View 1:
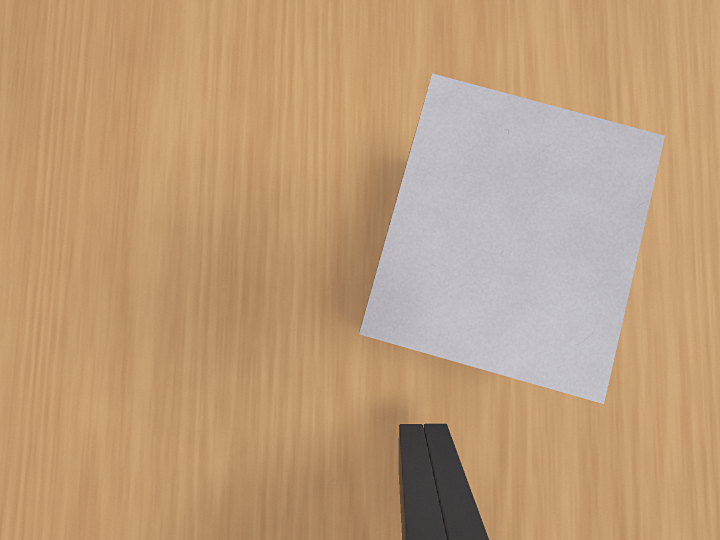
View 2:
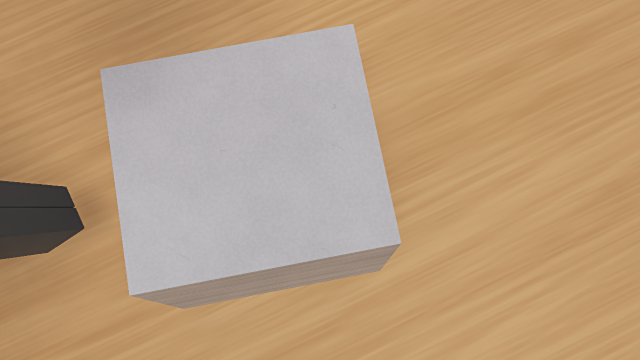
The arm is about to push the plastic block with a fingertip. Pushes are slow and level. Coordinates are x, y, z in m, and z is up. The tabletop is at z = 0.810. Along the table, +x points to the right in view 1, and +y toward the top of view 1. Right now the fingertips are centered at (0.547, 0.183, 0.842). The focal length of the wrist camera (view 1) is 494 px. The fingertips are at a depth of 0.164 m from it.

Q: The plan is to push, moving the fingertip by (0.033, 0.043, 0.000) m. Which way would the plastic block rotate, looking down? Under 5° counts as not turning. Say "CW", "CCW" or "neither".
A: CCW

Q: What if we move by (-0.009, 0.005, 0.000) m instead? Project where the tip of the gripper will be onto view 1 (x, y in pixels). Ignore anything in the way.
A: (396, 430)

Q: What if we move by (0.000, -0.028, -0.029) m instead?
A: (413, 501)

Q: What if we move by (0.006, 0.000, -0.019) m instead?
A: (433, 433)

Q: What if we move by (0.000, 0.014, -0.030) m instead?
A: (412, 390)

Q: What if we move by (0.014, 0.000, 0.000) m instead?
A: (466, 446)
